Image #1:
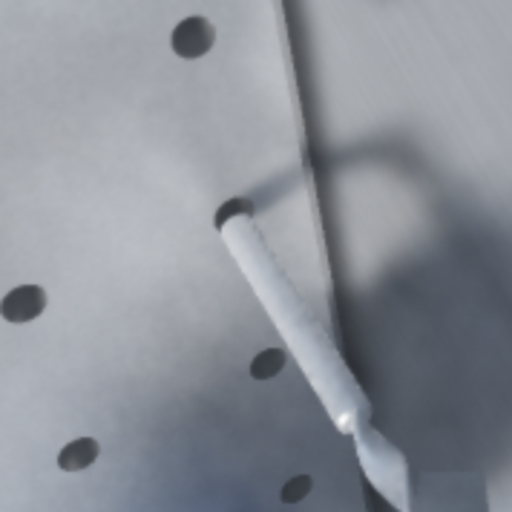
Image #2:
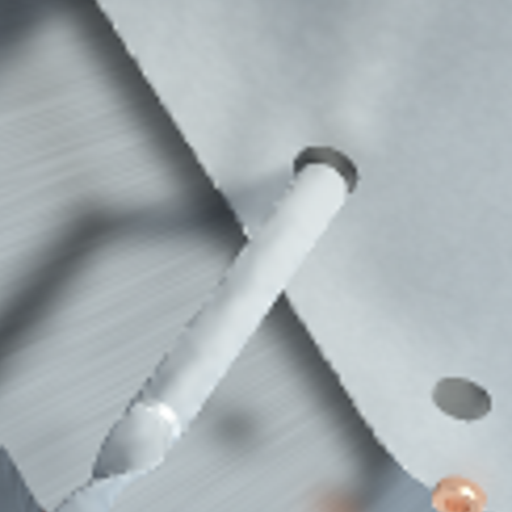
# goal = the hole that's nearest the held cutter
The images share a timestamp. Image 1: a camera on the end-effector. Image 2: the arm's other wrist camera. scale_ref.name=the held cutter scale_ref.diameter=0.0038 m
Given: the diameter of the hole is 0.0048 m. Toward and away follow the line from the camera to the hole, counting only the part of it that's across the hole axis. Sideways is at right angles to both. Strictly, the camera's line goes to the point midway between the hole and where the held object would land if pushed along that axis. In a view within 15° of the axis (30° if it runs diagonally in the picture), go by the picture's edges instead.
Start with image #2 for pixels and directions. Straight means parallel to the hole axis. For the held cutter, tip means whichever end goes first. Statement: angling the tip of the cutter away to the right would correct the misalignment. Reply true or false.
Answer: false

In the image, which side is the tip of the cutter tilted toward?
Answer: Right

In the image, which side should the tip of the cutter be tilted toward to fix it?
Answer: Left

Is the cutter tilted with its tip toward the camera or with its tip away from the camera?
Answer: It's tilted 6° with its tip away from the camera.

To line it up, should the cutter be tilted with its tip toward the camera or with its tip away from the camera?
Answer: Tilt it 6° with its tip toward the camera.

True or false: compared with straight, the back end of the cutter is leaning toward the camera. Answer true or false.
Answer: true
